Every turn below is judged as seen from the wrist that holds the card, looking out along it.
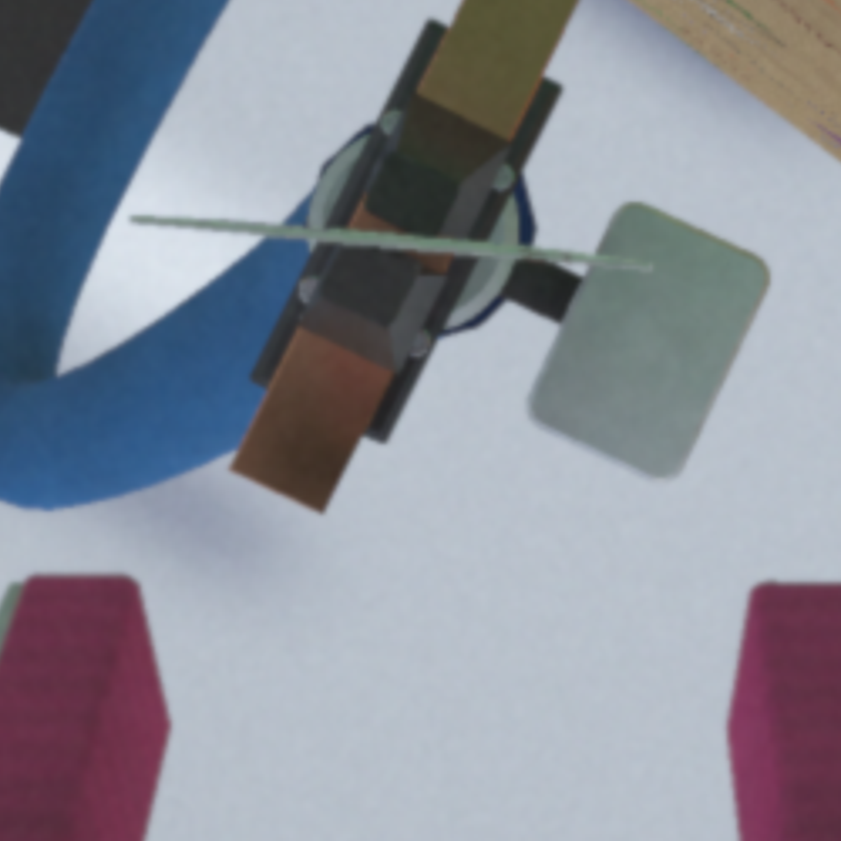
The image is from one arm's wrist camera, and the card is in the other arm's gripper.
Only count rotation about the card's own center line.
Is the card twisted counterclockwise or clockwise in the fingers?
Clockwise

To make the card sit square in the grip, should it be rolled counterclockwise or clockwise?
Counterclockwise
